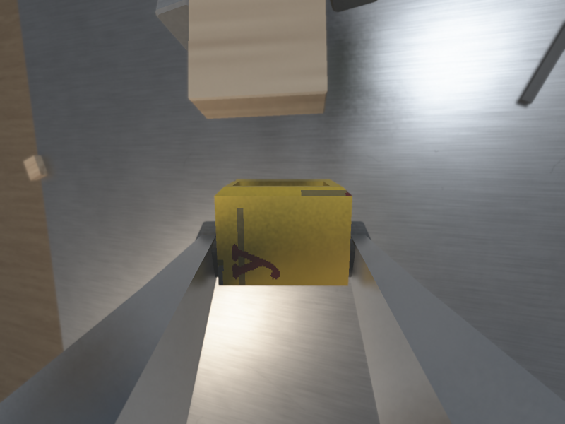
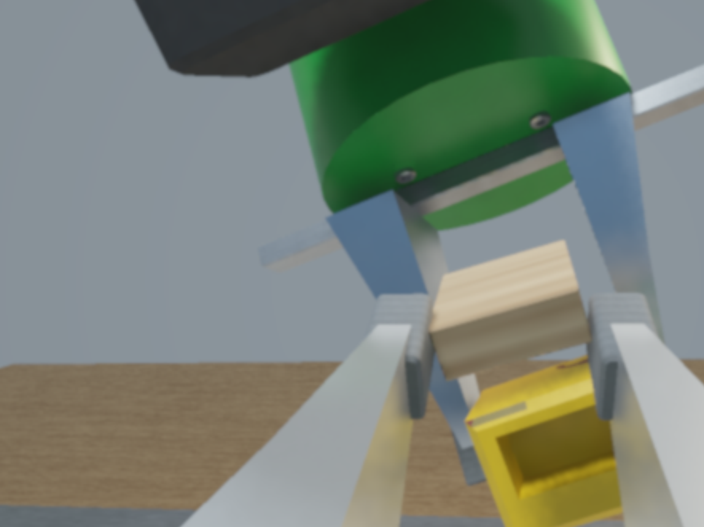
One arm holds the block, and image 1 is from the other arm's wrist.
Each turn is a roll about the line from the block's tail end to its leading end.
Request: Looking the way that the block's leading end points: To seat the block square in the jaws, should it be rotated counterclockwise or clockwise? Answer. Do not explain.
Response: clockwise

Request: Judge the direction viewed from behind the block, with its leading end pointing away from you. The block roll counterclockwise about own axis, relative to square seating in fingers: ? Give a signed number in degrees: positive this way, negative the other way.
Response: +17

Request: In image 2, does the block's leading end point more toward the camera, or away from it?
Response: away
